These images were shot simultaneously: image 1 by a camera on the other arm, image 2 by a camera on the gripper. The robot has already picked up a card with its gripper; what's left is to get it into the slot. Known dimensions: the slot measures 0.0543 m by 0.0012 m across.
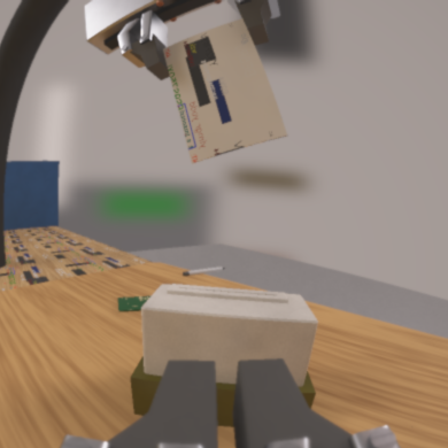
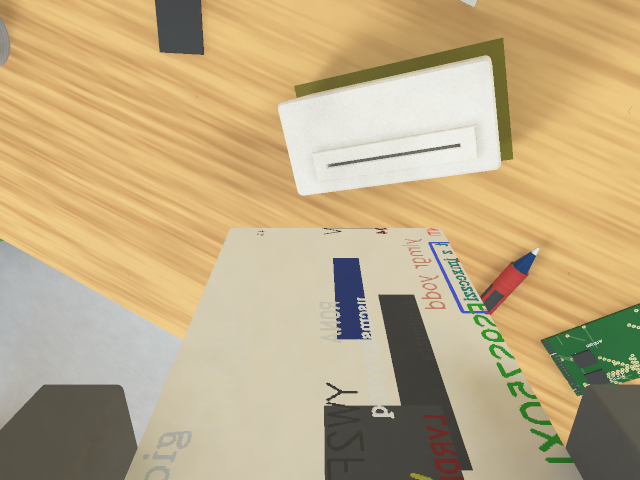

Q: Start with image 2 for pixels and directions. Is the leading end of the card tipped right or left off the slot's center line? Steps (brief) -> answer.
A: Leading end at x=335, y=229
50 mm back along its center line: x=344, y=358
If it were straight, that would be at x=248, y=337
The difference has a component of 92.4 px right
At about 5.89 px/mm, that's 92.4 / 5.89 = 15.7 mm
Its rear end leans asin(15.7 / 50) = 18° that way, so its leading end points left
=> Left
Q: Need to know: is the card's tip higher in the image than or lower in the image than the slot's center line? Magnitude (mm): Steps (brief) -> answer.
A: Leading end at x=335, y=229, slot at x=390, y=156
Gap along the axis ≈ 77.5 mm
Pushed straight in, it lands at x=390, y=161
Its miss has a component of 5.6 px down in the image
Scale that way ≈ 2.46 px/mm
Offset = 5.6 / 2.46 = 2.3 mm
=> Lower, 2.3 mm
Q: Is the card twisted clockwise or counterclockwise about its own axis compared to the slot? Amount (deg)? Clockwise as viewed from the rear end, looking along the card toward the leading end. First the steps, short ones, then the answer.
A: Across its leading end, its midline runs from x=235, y=229 to x=434, y=229
Matched to the slot, that would run from x=240, y=249 to x=434, y=207
So it's rolled about 13° clockwise
=> Clockwise, 13 degrees
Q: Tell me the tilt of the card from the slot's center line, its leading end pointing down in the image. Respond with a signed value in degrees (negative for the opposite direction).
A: -3
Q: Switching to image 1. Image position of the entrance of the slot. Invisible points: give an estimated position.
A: x=227, y=291
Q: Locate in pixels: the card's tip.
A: x=238, y=149
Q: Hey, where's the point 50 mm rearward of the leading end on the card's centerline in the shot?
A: x=215, y=74
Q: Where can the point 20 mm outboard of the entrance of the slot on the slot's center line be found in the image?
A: x=230, y=255
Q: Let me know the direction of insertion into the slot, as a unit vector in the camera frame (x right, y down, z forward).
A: [-0.05, 0.96, 0.26]
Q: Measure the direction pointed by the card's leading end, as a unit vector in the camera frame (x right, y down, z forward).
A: [0.23, 0.97, 0.11]
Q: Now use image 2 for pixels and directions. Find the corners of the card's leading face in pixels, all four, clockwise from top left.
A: x=235, y=227, x=435, y=227, x=434, y=230, x=236, y=230
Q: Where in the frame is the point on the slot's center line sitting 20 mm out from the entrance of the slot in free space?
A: x=380, y=168
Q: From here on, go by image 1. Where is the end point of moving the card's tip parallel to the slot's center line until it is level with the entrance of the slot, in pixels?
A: x=228, y=290
